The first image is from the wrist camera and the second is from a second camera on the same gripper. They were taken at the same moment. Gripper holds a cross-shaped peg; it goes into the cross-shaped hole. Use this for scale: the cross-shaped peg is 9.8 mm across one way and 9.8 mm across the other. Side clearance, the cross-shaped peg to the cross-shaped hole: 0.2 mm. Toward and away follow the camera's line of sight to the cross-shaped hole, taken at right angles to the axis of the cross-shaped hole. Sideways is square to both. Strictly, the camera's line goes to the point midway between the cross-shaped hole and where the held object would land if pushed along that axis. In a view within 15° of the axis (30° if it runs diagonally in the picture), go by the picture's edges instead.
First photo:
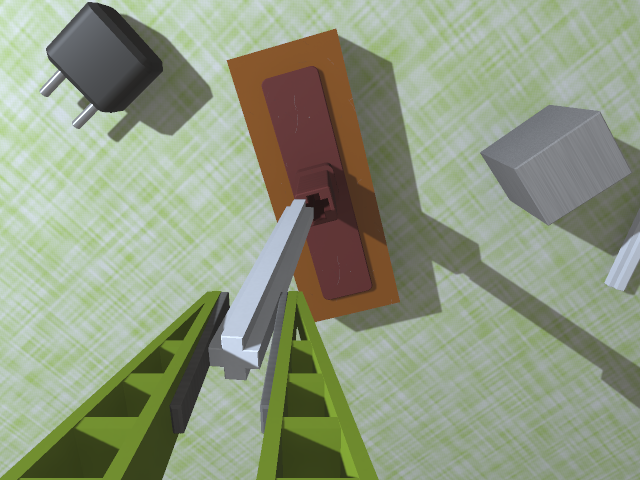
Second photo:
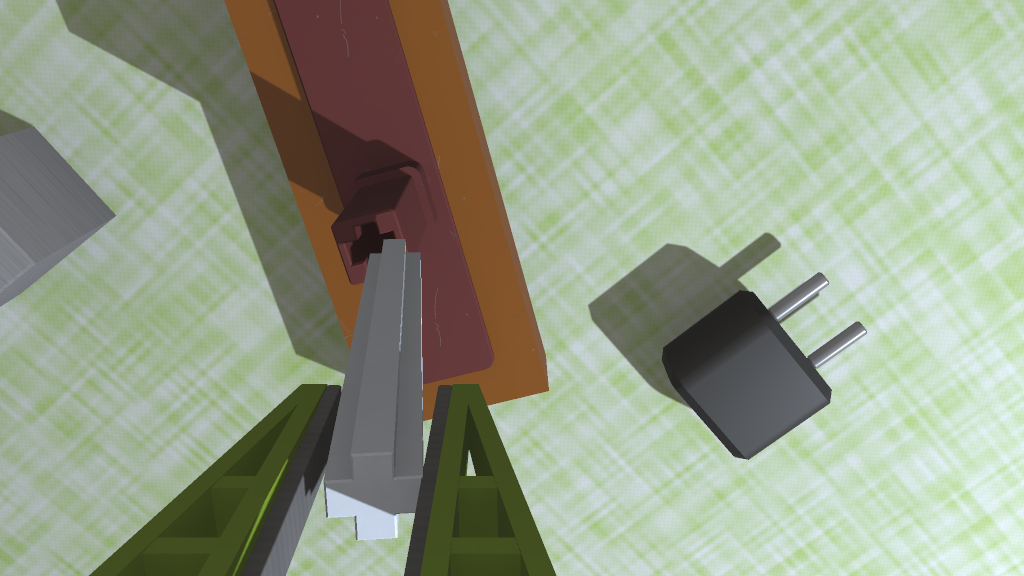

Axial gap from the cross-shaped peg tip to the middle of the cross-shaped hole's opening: 8.2 mm

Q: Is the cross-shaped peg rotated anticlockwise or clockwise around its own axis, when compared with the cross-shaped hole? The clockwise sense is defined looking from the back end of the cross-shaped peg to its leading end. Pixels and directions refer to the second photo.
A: Clockwise

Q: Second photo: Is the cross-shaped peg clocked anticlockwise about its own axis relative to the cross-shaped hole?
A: No
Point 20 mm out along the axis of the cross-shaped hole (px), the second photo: (355, 279)

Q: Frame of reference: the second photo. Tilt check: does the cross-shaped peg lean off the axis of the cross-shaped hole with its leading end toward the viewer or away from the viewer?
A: Away
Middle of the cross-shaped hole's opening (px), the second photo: (371, 248)
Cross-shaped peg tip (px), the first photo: (300, 212)

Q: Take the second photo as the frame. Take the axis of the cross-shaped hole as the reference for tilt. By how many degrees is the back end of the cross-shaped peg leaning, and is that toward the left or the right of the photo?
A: 4°, toward the right.

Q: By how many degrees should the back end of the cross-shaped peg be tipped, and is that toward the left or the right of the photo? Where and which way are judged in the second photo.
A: 4°, toward the left.
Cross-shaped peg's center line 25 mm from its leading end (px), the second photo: (392, 302)
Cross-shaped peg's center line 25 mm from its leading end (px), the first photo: (288, 237)
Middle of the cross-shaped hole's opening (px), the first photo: (316, 207)
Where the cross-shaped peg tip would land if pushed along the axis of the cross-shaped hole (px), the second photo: (400, 250)
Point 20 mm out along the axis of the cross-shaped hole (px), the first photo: (316, 223)
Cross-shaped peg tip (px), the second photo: (395, 263)
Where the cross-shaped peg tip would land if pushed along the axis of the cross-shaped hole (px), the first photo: (301, 206)
